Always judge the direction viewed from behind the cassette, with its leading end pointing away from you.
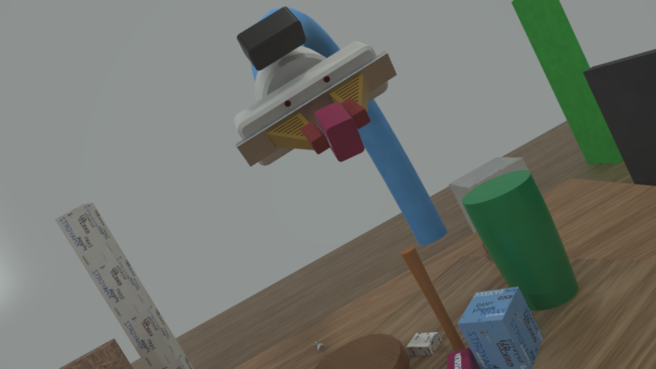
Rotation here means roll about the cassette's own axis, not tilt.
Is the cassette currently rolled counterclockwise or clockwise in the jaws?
Counterclockwise
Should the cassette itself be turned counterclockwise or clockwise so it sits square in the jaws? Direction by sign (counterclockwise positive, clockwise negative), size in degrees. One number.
-6
